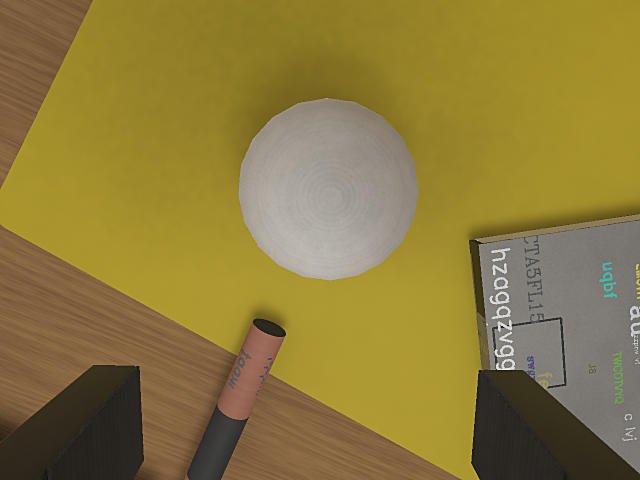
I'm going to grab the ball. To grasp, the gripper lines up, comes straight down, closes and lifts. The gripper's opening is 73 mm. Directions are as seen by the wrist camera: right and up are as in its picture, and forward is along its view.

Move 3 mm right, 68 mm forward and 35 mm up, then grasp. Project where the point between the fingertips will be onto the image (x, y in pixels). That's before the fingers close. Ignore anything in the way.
[321, 250]

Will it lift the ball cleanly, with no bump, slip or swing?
Yes.
